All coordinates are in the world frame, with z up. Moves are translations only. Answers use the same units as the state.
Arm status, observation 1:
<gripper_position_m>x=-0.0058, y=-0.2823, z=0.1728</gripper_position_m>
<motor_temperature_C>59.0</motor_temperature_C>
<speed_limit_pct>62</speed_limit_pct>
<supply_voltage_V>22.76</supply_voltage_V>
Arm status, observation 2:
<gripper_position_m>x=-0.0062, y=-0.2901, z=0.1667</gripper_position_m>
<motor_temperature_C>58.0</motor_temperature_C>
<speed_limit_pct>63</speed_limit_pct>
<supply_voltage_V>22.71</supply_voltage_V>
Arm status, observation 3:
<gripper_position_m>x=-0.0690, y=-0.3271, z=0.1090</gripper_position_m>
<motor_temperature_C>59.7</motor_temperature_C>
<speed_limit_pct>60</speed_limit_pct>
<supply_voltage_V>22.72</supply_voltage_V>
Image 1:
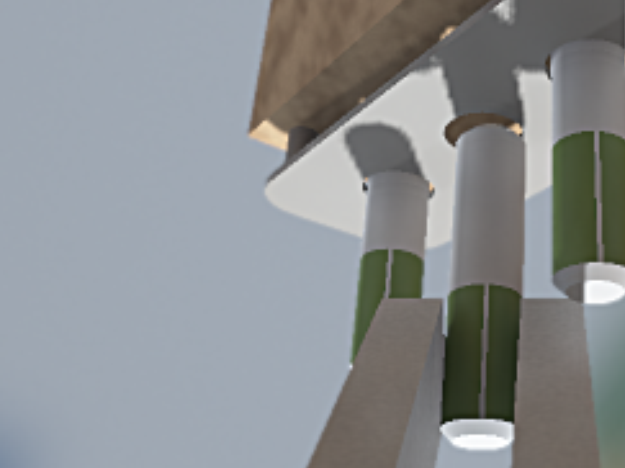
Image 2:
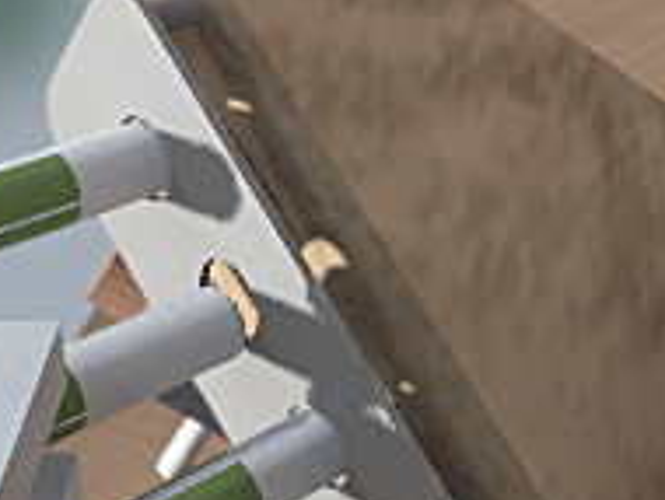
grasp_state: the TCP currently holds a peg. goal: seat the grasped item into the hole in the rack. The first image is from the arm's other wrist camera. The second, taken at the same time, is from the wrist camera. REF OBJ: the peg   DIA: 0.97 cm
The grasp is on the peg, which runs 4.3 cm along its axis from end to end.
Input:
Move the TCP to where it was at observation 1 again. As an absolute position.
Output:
x=-0.0058, y=-0.2823, z=0.1728
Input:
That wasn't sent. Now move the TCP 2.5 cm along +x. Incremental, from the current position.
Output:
x=0.0250, y=0.0000, z=0.0000
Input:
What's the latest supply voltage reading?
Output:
22.72 V
